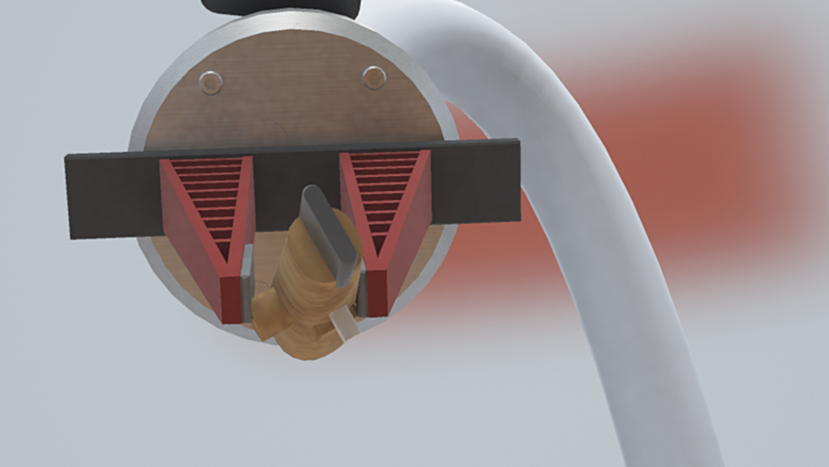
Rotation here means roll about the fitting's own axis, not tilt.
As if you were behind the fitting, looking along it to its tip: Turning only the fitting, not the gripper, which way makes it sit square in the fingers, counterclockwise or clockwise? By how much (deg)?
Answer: counterclockwise, 26.7°
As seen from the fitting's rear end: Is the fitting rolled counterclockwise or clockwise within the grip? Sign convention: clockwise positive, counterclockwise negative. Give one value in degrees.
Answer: 26.7
